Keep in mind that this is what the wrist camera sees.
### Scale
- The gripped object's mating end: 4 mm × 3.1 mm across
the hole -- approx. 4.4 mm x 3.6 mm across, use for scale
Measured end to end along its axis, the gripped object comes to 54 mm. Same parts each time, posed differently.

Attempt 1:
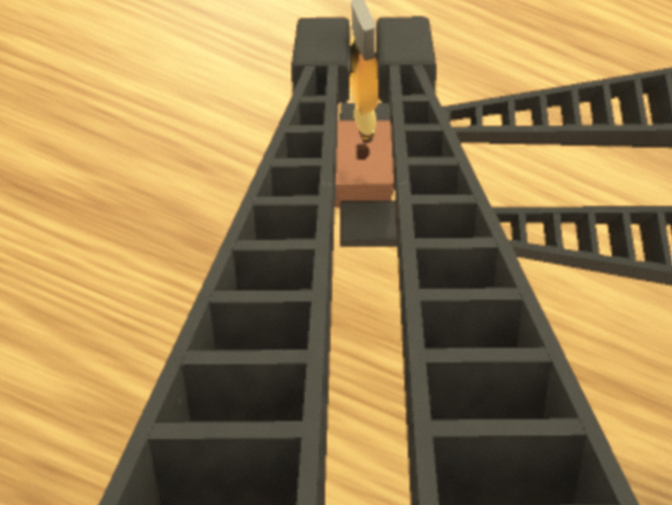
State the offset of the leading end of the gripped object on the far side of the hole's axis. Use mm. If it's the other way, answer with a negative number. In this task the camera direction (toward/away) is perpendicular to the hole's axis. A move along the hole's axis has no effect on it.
-0.1
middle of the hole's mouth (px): [361, 152]
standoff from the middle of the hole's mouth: 11.8 mm

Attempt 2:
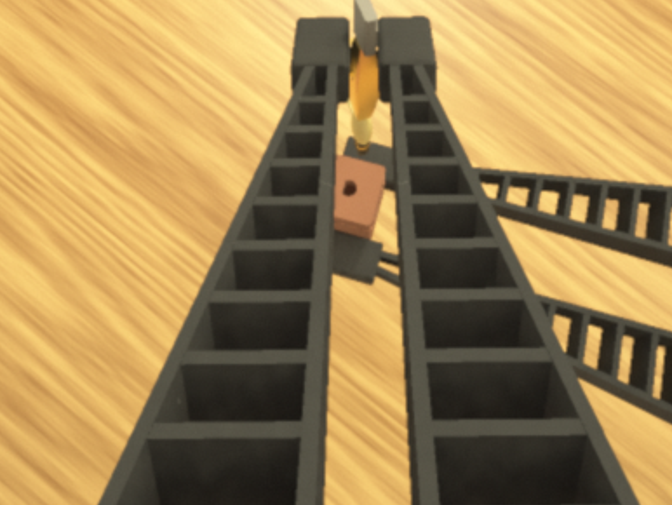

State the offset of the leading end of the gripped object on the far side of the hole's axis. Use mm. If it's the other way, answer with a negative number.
1.2
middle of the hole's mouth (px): [348, 188]
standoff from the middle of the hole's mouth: 28.8 mm

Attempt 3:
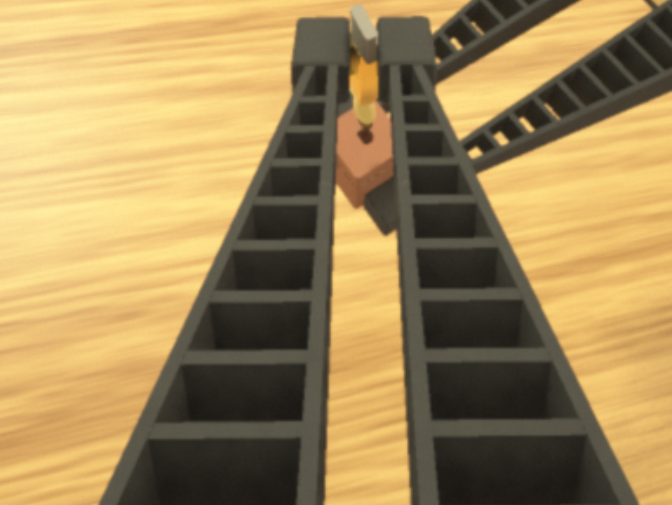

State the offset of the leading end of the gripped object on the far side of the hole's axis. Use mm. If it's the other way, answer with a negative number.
-1.5
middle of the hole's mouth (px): [364, 136]
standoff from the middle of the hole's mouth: 11.0 mm

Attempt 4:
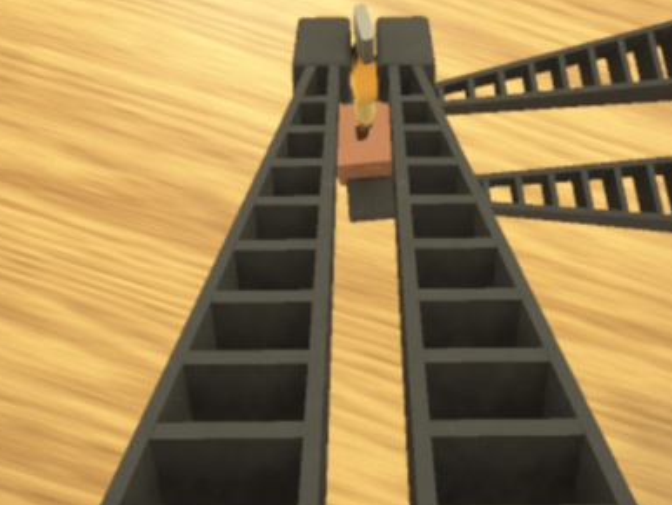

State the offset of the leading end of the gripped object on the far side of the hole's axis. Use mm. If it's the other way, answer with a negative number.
-4.6
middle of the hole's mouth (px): [360, 133]
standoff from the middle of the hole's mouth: 21.0 mm

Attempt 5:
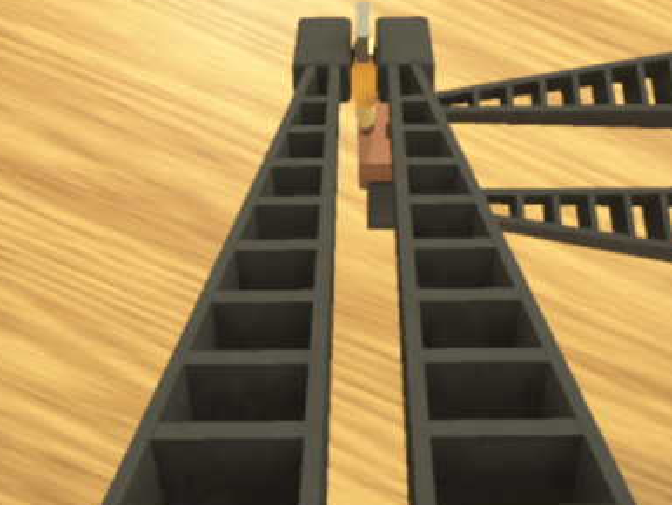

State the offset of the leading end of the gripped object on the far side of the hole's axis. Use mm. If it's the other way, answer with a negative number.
-0.6
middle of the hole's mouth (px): [390, 130]
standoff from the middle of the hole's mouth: 2.8 mm

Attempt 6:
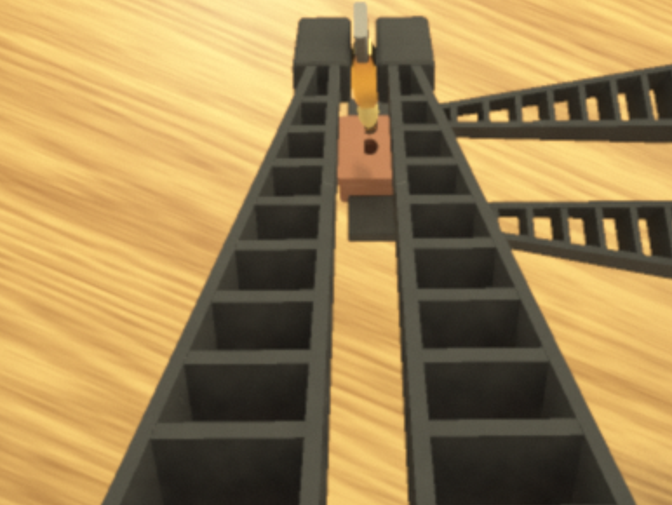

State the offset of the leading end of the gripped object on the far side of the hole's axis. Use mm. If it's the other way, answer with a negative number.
1.0
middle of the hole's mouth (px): [369, 146]
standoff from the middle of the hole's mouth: 11.5 mm

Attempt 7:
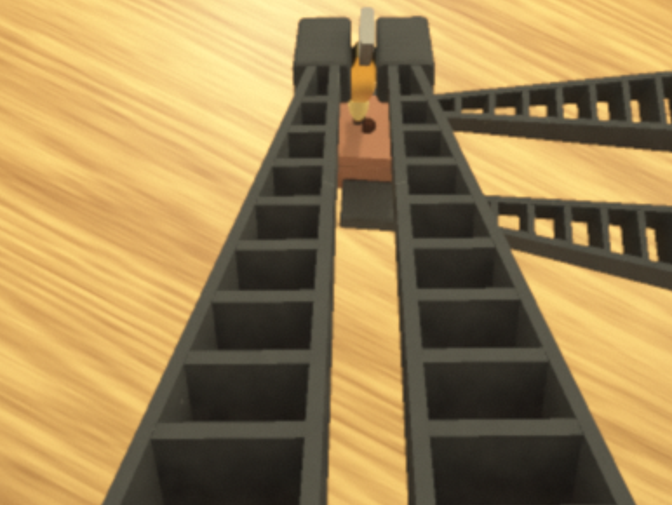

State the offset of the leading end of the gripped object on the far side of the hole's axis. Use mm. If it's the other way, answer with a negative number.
1.3
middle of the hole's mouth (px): [367, 125]
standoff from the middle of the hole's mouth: 2.0 mm
